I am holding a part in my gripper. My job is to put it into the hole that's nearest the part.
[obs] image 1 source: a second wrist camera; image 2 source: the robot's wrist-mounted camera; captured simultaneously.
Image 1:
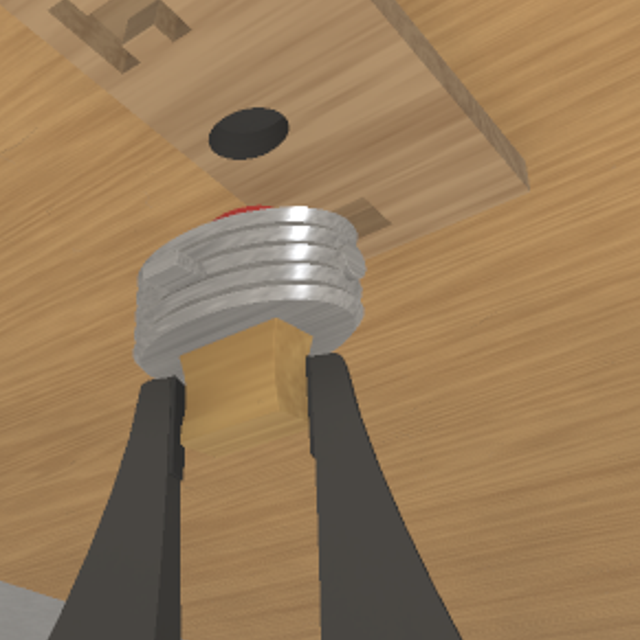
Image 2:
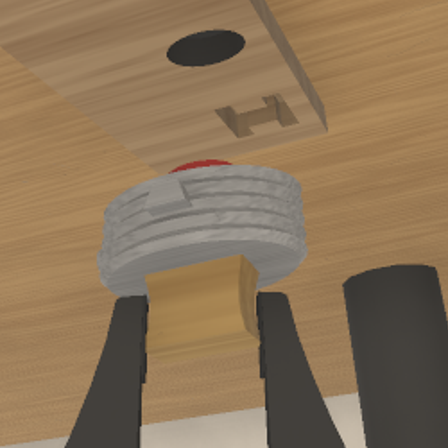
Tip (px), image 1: (243, 225)
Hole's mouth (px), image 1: (248, 134)
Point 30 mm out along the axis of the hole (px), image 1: (235, 261)
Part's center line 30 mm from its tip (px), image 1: (246, 397)
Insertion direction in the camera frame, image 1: [0.02, -0.78, 0.63]
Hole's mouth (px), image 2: (205, 48)
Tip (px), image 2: (200, 174)
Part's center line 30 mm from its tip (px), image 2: (202, 316)
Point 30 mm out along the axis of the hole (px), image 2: (216, 178)
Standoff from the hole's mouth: 26.7 mm
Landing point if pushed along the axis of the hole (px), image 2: (192, 62)
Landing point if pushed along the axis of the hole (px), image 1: (254, 113)

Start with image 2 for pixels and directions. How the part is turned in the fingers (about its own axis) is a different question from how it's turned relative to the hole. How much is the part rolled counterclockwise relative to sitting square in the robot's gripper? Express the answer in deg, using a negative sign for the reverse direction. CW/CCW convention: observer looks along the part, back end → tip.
24

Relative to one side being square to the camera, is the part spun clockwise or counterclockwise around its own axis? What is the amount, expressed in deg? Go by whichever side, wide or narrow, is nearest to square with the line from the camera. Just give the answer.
Counterclockwise, 24°

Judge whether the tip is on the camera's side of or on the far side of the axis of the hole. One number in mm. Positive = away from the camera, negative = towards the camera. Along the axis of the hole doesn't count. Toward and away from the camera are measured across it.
4.9

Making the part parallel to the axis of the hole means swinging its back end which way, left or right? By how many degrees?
Right, 3°

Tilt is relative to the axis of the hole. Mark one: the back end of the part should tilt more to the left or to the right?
right

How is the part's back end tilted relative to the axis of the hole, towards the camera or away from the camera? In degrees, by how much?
Towards, 8°

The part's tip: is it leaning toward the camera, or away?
away
